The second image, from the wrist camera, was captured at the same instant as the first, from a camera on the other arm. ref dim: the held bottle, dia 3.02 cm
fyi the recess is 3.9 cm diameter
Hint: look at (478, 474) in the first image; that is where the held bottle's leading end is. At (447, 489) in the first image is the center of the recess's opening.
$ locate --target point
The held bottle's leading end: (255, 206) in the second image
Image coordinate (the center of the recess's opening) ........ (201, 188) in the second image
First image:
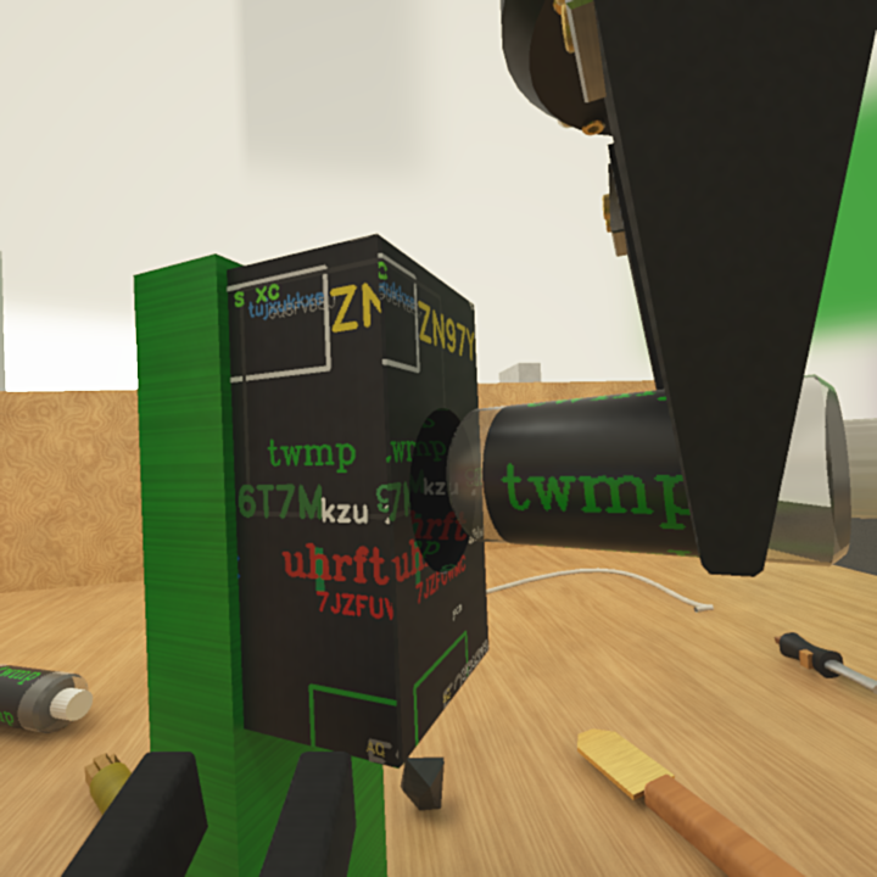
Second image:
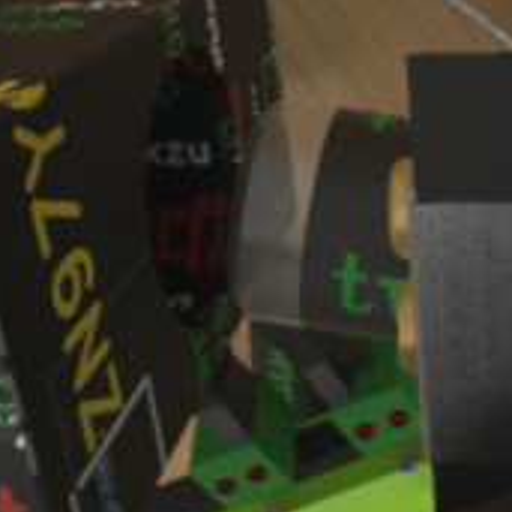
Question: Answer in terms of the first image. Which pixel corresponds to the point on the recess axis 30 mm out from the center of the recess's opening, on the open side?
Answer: (575, 489)

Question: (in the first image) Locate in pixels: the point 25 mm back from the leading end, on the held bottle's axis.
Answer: (585, 472)

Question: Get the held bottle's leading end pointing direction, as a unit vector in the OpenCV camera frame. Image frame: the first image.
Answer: [-0.84, 0.06, 0.54]

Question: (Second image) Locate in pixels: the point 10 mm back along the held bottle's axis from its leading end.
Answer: (328, 217)

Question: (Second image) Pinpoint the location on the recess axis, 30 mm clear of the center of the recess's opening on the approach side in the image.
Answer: (415, 185)

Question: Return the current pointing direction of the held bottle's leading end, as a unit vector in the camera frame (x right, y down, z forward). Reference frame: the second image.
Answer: [-0.99, -0.15, -0.02]

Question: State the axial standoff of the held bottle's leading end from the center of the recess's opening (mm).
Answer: 8 mm

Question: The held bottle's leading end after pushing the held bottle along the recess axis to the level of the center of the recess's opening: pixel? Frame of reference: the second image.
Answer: (195, 206)

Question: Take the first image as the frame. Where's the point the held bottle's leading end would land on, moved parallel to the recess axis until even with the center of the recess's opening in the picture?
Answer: (444, 474)

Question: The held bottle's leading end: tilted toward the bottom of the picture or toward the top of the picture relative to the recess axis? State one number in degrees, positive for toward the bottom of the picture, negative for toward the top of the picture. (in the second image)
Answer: -10

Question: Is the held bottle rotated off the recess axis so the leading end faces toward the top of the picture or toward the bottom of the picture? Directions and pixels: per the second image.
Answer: up

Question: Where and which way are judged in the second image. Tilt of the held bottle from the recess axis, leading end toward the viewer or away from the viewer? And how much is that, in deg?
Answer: toward, 3 deg

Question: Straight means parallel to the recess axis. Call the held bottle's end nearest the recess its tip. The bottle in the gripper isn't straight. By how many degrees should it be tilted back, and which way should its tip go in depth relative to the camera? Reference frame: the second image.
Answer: 3°, tip away from the camera

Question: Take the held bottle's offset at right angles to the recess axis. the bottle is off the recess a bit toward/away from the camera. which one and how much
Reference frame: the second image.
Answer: toward, 3 mm

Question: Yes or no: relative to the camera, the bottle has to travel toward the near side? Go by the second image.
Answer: No
